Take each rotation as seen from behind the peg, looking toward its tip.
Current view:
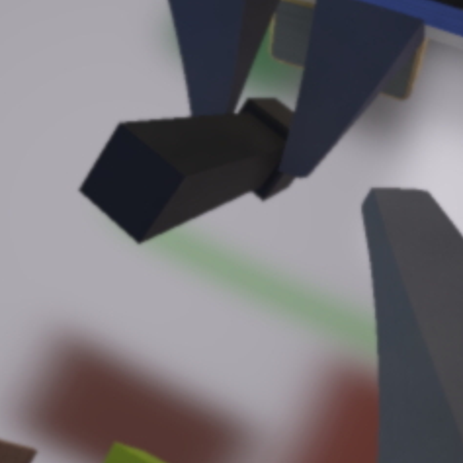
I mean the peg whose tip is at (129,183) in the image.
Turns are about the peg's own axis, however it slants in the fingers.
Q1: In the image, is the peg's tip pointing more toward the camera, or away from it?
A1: toward
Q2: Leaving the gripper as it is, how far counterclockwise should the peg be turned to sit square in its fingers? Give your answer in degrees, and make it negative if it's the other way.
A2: -19
